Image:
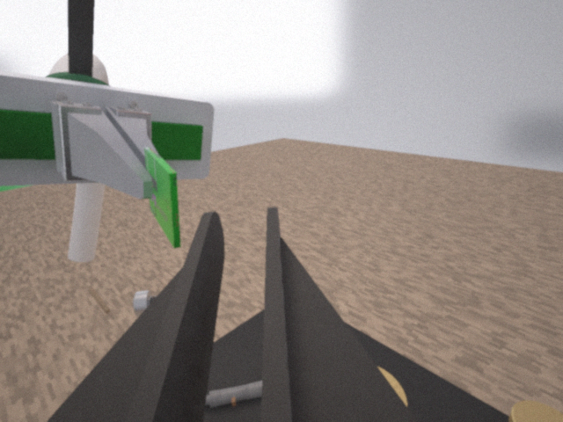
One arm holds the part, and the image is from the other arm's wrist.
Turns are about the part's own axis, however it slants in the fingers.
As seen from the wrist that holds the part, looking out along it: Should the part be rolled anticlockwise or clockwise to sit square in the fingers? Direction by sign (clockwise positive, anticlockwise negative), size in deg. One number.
-6
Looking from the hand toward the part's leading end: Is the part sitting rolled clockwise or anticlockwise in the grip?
Clockwise
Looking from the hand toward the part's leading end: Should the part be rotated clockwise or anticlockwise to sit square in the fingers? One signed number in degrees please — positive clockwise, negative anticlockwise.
-6
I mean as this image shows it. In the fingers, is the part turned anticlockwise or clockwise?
Anticlockwise
